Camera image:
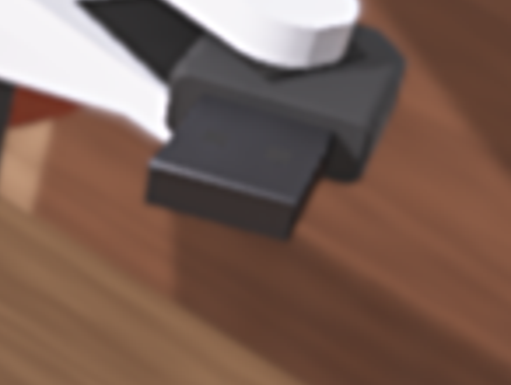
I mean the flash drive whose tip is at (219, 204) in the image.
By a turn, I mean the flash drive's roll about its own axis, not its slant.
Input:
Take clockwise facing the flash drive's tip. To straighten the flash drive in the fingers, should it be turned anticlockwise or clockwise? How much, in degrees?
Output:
clockwise, 5°
